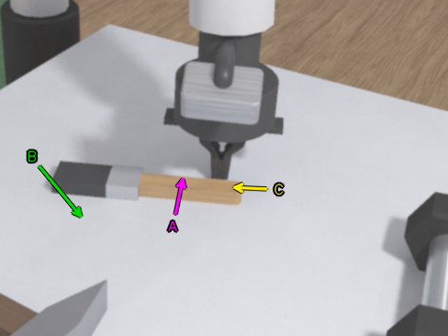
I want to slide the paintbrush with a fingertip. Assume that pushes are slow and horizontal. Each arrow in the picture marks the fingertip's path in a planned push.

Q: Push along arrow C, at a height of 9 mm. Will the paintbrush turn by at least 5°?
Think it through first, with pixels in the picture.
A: The push goes from (265, 188) to (234, 187).
In the picture, it goes mostly left.
The center of mass is at (138, 184).
The push's line passes through the center of mass.
Pushing left, through the center of mass, slides it with almost no turn.
Answer: No
